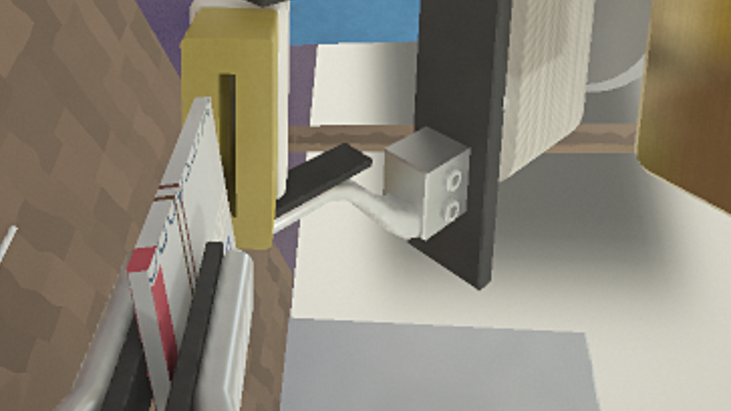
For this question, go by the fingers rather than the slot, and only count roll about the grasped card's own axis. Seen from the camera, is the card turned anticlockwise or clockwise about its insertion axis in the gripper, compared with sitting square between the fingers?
Anticlockwise
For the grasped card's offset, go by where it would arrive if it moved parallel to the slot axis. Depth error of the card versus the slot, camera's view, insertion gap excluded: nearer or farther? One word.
nearer
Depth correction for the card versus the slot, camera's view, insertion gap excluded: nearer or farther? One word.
farther
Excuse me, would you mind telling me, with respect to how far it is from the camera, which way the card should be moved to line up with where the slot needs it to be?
Farther from the camera
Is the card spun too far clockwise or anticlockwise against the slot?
anticlockwise
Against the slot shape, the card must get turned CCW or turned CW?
CW
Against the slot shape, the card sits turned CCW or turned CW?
CCW
